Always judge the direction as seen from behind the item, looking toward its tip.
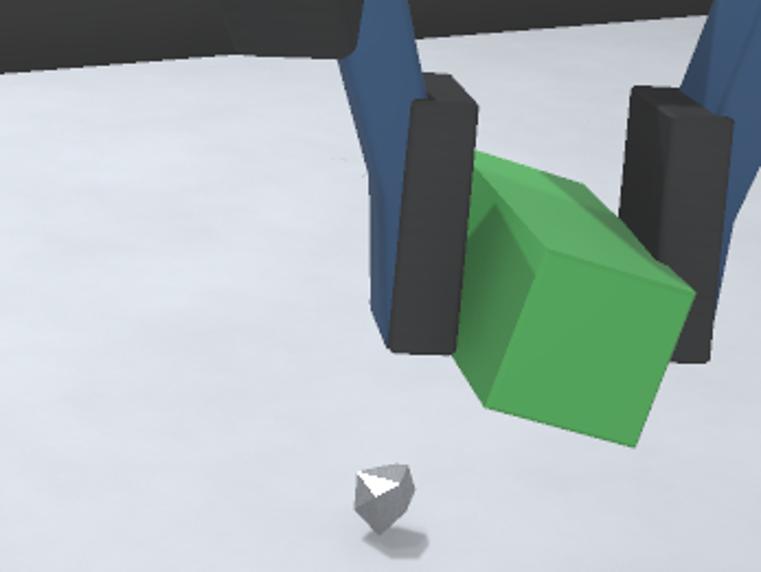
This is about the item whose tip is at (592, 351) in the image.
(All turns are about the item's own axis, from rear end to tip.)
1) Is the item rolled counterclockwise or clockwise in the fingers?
Counterclockwise
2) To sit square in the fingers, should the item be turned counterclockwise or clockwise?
Clockwise
